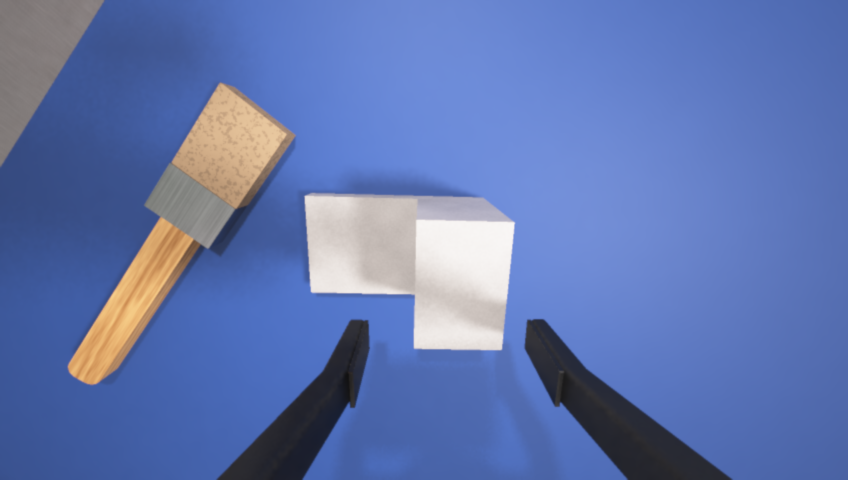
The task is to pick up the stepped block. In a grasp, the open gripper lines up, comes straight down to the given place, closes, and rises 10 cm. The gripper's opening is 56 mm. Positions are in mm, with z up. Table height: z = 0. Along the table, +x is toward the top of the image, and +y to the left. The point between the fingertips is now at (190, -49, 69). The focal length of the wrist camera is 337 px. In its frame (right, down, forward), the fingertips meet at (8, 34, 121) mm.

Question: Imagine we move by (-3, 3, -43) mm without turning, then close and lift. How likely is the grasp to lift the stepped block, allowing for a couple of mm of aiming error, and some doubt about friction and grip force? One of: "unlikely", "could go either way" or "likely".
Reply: likely
